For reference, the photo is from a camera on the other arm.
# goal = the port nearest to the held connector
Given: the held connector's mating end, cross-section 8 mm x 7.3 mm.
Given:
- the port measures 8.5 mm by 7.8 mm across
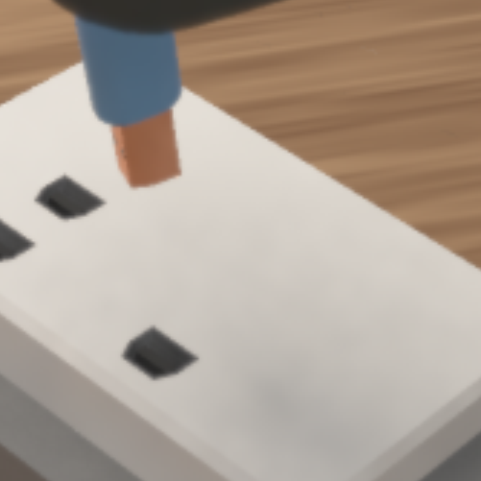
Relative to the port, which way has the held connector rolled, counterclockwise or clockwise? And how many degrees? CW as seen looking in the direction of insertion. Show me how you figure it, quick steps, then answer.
Across its tip, its midline runs from x=124, y=179 to x=171, y=160
Matched to the port, that would run from x=131, y=184 to x=165, y=155
So it's rolled about 28° clockwise
So: 28° clockwise
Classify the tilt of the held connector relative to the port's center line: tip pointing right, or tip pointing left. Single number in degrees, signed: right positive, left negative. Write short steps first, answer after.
Tip at x=148, y=170
20 mm back along its center line: x=128, y=51
If it were straight, that would be at x=171, y=47
The difference has a component of 41.4 px left
At about 7.37 px/mm, that's 41.4 / 7.37 = 5.6 mm
Its top leans asin(5.6 / 20) = 16° that way, so its tip points right
So: +16
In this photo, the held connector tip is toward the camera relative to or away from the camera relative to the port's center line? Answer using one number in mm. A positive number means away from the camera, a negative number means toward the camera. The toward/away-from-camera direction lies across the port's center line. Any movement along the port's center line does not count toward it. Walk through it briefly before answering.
Tip at x=148, y=170, port at x=156, y=355
Gap along the axis ≈ 30.1 mm
Pushed straight in, it lands at x=118, y=327
Its miss has a component of 20.0 px away from the camera
Scale that way ≈ 4.26 px/mm
Offset = 20.0 / 4.26 = 4.7 mm
So: +4.7
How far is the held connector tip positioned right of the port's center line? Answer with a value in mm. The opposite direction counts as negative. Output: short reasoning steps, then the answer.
Tip at x=148, y=170, port at x=156, y=355
Gap along the axis ≈ 30.1 mm
Pushed straight in, it lands at x=118, y=327
Its miss has a component of 43.4 px left
Scale that way ≈ 6.35 px/mm
Offset = 43.4 / 6.35 = 6.8 mm
So: -6.8
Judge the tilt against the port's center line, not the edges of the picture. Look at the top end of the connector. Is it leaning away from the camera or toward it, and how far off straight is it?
Toward the camera, 4 degrees
